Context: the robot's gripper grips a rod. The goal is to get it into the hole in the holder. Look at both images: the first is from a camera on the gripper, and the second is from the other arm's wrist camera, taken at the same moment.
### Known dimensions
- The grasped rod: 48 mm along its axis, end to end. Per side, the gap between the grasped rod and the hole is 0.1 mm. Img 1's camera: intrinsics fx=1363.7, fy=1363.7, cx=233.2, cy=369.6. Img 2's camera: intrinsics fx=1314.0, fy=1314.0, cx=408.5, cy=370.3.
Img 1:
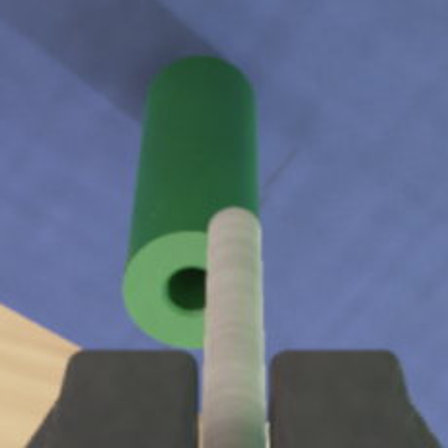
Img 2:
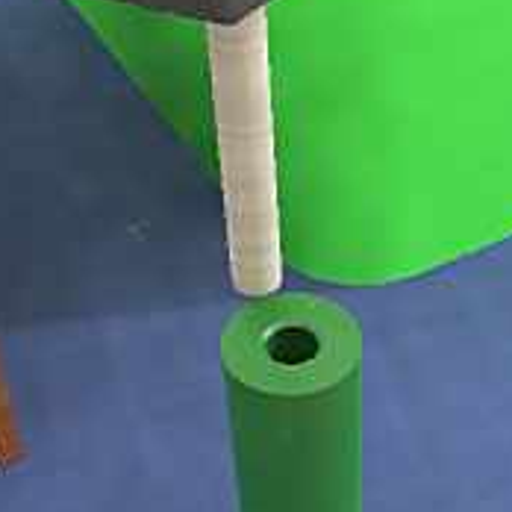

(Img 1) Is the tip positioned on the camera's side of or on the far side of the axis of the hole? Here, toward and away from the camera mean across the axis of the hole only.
Camera's side
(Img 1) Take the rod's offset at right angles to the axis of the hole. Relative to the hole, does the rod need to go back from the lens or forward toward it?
Back from the lens, 7 mm.
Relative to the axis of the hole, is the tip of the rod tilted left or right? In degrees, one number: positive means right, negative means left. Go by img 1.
0
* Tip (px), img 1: [234, 229]
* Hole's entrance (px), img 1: [192, 291]
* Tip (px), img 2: [257, 281]
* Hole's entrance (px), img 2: [291, 342]
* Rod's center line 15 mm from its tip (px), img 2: [246, 149]
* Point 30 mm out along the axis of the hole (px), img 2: [274, 51]
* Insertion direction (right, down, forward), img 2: [-0.03, 0.67, 0.74]
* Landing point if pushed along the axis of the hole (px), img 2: [257, 286]
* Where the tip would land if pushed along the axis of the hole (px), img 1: [234, 225]
